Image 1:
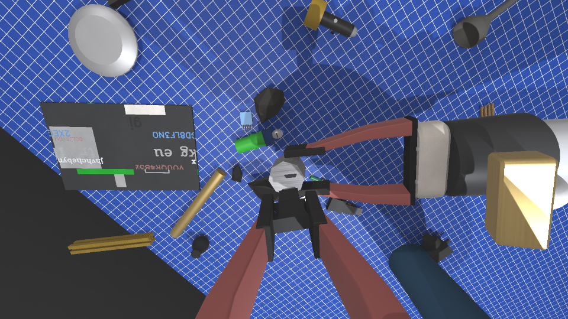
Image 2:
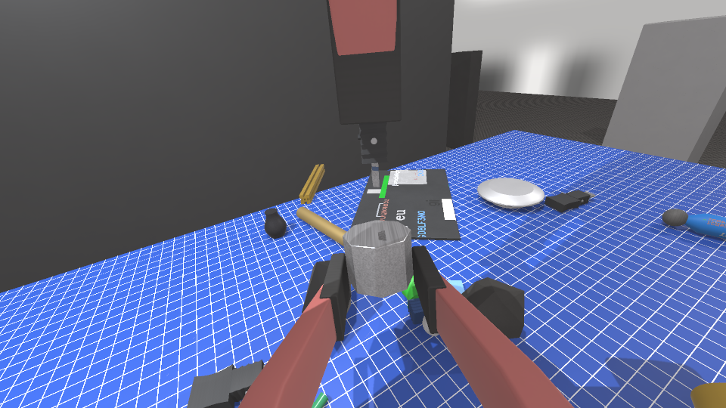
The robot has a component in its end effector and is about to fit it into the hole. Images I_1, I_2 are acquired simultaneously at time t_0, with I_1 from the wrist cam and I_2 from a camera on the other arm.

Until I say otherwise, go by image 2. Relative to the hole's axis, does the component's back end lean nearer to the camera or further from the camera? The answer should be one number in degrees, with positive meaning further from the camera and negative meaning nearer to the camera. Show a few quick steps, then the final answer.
If it were straight, the component would be seen about 76° from end-on
It's seen about 67° from end-on
Its back end leans 76 - 67 = 9° nearer to the camera, so its tip points further from the camera
Answer: -9
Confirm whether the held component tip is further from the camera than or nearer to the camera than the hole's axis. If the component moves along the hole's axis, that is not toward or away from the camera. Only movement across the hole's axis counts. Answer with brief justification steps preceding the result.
Image 2: tip at x=375, y=183, hole at x=381, y=235
Image 1: tip at x=288, y=189, hole at x=290, y=175
Let g be the gap along the axis, d the offset away from image 2's camera, and s the offset to the right in image 2
s ≈ -0.8 mm
In image 2 it looks 27.3 mm out along the axis: 0.91 g + 0.42 d = 27.3
In image 1 it looks 2.2 mm across the axis (right is positive): -0.92 d - 0.39 s = 2.2
Solving: g = 30.9 mm, d = -2.1 mm
Answer: Nearer
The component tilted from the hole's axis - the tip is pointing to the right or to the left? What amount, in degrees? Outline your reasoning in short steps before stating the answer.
Tip at x=375, y=183
20 mm back along its center line: x=373, y=144
If it were straight, that would be at x=371, y=143
The difference has a component of 1.4 px to the right
At about 2.05 px/mm, that's 1.4 / 2.05 = 0.7 mm
Its back end leans asin(0.7 / 20) = 2° that way, so its tip points to the left
Answer: Left, 2 degrees
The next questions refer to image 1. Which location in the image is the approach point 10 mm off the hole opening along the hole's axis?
x=289, y=179
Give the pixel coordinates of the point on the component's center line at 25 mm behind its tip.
x=289, y=201
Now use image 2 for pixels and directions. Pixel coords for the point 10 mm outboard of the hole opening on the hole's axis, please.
x=380, y=219
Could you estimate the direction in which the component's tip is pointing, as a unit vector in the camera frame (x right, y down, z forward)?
[0.07, 0.88, 0.46]
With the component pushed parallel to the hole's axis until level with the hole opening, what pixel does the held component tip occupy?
x=380, y=237
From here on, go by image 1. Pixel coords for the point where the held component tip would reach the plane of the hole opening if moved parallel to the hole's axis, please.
x=292, y=176
